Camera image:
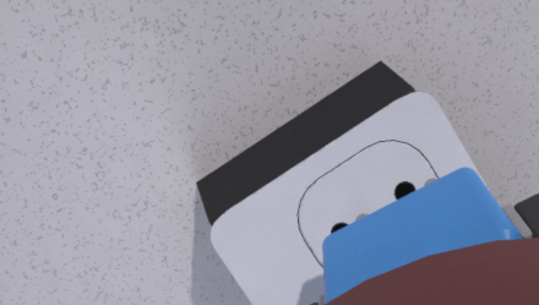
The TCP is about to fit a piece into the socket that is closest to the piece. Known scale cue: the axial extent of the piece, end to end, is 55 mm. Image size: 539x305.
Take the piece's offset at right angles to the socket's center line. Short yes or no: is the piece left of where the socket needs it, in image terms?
No
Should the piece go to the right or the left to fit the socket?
It should go to the left.
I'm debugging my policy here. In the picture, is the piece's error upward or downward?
Upward
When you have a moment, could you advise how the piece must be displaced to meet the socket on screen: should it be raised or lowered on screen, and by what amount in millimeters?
Lowered, 2.5 mm
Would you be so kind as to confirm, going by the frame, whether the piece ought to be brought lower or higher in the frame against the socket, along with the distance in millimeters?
Lower, 2.5 mm
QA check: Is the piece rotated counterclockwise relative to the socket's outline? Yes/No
No
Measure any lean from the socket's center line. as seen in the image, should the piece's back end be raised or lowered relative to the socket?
it should be raised.
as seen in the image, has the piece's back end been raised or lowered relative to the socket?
it's been lowered.
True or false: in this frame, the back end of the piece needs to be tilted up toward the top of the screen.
True
